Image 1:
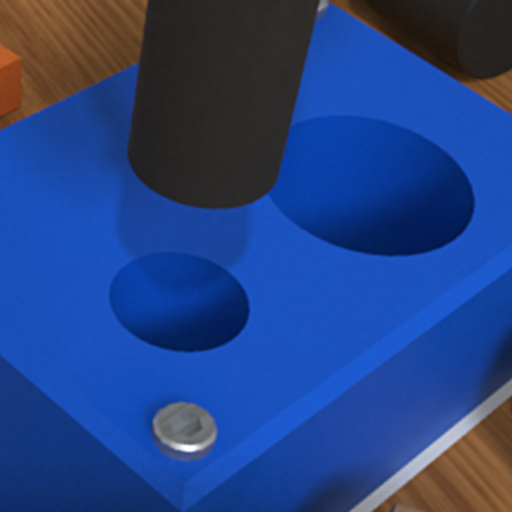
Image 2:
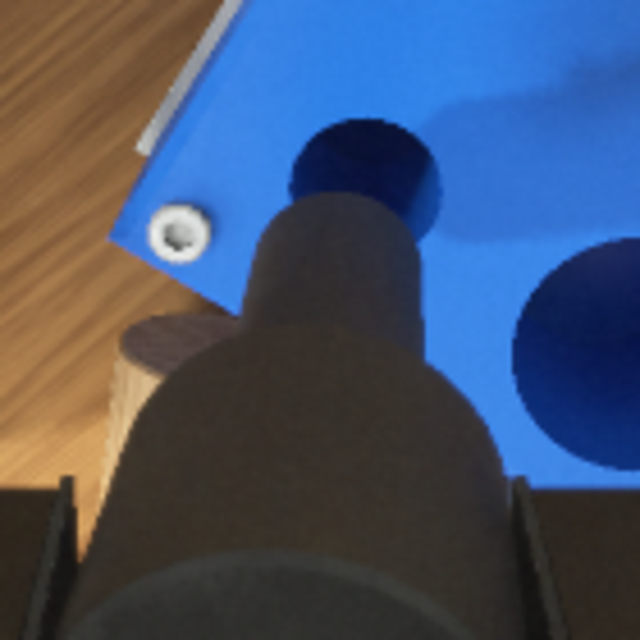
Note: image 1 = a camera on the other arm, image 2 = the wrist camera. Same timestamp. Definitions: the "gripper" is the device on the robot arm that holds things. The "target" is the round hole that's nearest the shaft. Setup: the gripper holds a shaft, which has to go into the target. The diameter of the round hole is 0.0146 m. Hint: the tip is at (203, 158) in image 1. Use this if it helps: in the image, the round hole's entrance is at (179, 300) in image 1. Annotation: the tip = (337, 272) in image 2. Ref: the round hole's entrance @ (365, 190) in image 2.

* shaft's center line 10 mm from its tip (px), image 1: (220, 67)
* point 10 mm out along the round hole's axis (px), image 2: (362, 230)
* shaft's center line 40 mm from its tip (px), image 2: (306, 544)
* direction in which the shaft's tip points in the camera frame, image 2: [0.08, -0.25, 0.96]
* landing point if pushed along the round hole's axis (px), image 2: (346, 189)
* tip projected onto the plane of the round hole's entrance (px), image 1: (174, 311)
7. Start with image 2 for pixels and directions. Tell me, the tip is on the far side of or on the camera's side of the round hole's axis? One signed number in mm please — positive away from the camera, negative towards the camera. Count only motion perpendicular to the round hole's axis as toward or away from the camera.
0.0
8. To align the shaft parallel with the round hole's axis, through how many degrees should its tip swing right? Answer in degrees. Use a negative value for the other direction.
0
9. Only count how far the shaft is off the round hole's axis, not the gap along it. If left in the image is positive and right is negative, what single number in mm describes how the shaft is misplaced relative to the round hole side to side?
+1.8 mm
